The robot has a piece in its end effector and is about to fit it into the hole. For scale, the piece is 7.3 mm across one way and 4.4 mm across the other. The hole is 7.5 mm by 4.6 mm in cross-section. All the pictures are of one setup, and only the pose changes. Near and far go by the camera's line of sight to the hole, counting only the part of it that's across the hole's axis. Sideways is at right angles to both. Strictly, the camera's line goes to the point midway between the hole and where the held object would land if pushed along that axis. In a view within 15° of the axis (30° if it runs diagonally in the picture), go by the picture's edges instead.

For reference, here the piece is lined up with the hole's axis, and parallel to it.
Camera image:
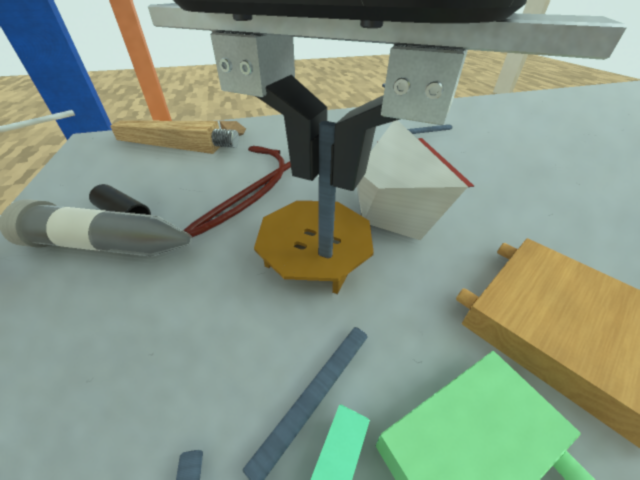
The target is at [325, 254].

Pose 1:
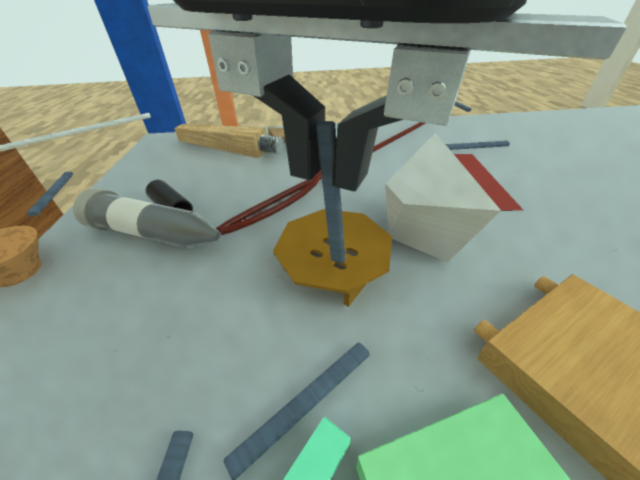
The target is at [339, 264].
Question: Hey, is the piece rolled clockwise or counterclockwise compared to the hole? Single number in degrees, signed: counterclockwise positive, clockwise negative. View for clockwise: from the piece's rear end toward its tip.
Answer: +11

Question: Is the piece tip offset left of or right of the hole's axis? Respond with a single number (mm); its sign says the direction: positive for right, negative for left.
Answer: -0.7

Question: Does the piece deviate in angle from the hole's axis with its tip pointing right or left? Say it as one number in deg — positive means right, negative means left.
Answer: +5

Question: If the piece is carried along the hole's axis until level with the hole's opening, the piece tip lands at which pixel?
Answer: [338, 266]

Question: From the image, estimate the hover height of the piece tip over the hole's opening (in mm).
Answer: 4.9 mm

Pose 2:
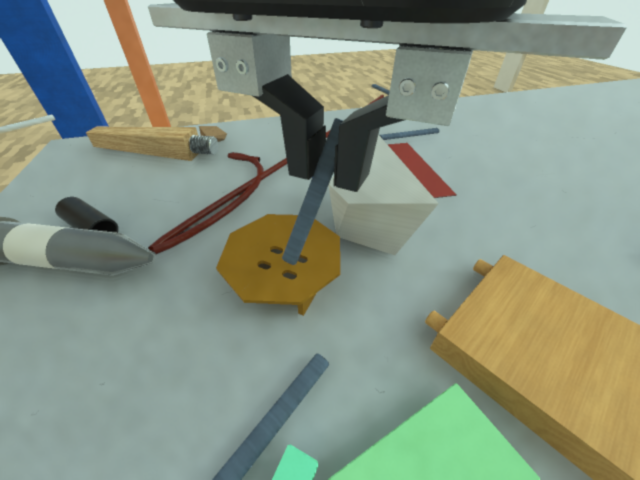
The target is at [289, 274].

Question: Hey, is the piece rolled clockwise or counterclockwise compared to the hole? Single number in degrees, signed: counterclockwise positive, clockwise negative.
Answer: +6

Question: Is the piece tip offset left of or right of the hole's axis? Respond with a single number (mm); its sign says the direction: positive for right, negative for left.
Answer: +0.4

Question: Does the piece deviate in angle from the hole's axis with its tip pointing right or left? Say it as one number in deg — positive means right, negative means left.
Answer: -23

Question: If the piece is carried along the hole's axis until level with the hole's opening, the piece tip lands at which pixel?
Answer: [290, 271]

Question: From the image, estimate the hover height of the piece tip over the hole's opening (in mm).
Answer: 7.6 mm

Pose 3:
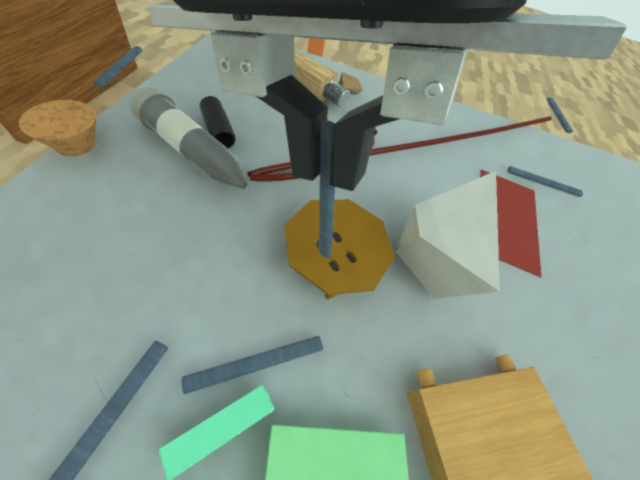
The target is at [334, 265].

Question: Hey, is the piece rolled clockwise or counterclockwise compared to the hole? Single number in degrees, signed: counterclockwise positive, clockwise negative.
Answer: +4

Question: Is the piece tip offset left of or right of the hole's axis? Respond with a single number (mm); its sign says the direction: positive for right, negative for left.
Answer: -6.6

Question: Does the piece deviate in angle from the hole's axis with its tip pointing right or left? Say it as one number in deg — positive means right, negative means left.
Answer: +14

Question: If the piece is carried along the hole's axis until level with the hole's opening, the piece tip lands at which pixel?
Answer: [320, 265]

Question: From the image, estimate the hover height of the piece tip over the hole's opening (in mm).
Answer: 12.1 mm

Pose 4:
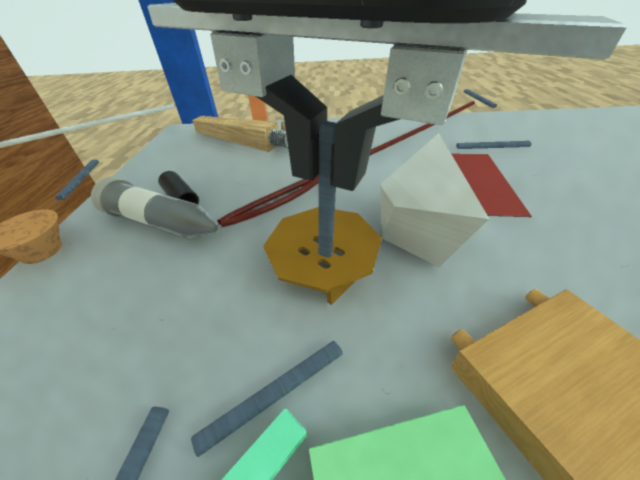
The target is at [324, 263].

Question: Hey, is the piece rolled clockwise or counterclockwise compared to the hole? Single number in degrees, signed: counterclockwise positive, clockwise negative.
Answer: +17

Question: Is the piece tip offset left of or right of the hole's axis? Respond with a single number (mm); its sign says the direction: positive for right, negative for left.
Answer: +0.8

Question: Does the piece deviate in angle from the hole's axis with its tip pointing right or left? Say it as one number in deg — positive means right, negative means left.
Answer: -3

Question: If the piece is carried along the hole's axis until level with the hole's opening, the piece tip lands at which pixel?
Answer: [325, 262]

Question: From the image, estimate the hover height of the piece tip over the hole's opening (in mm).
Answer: 6.0 mm

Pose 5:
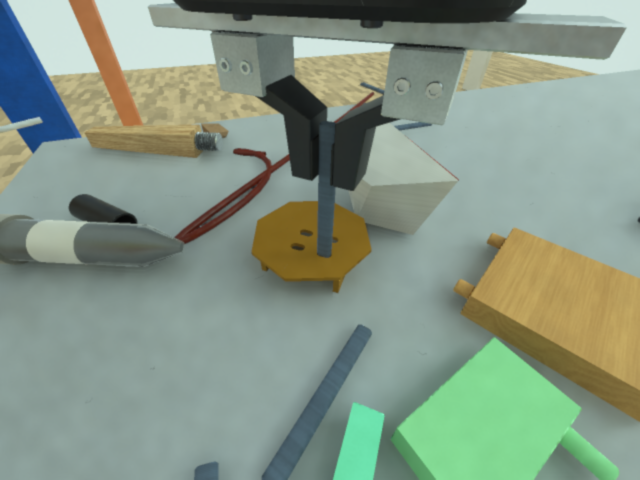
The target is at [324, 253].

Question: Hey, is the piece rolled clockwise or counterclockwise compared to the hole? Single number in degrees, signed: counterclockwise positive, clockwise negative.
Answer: 0

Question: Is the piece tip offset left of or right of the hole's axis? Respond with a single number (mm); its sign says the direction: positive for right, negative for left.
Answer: 0.0

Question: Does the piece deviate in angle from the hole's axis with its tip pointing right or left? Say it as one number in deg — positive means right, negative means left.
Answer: -1

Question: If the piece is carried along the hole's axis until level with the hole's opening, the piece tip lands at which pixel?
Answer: [324, 253]

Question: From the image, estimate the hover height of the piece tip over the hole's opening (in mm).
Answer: 0.2 mm
